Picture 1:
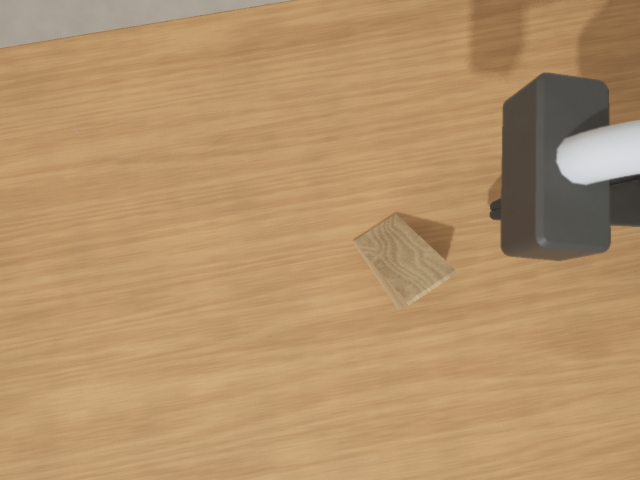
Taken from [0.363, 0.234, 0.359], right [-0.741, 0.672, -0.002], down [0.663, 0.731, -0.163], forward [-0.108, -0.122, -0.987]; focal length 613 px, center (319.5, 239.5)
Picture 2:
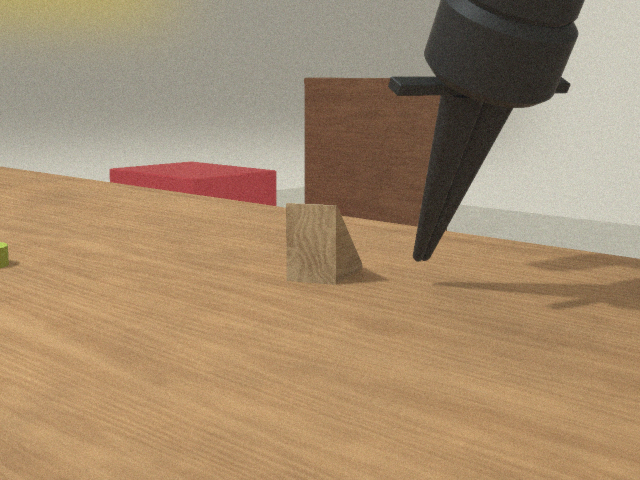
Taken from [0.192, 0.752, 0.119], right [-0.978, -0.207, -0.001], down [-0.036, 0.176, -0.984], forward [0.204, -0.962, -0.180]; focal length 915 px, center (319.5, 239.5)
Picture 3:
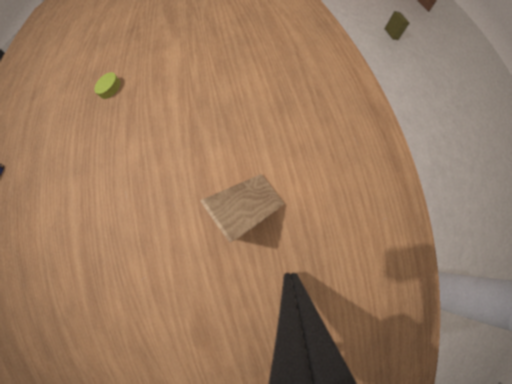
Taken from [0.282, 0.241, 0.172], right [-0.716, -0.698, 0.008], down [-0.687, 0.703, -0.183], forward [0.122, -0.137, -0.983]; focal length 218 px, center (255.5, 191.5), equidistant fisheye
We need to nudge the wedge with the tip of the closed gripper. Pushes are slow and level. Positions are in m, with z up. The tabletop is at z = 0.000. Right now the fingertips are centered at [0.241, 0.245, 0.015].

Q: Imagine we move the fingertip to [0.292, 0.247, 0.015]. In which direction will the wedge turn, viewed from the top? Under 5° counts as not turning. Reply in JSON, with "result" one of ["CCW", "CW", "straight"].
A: {"result": "CW"}
